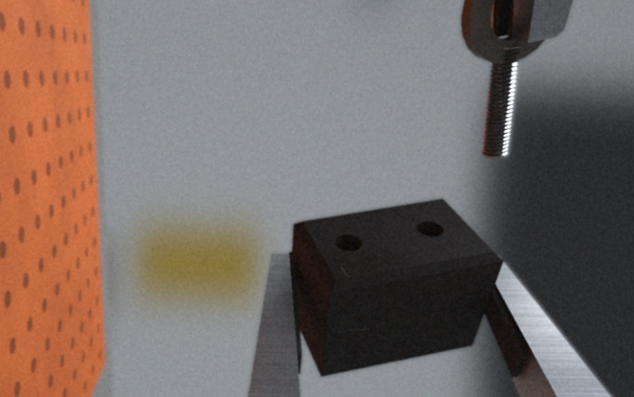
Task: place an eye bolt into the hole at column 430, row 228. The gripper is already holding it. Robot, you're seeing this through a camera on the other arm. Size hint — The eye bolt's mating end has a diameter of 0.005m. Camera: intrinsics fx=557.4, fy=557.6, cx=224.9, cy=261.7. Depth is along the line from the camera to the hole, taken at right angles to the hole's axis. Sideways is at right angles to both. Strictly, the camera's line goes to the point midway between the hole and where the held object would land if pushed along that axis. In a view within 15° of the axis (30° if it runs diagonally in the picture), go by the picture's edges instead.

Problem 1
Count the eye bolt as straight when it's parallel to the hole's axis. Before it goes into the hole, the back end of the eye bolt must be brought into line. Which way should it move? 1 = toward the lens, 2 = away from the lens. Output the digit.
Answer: 1
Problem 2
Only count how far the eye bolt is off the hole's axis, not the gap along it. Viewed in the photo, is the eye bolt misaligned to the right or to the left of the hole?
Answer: Right
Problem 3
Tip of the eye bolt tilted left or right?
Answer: Right
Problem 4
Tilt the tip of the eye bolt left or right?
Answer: Left
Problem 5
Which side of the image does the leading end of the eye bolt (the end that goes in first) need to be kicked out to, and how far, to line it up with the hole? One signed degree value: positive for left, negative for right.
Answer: 9.1°
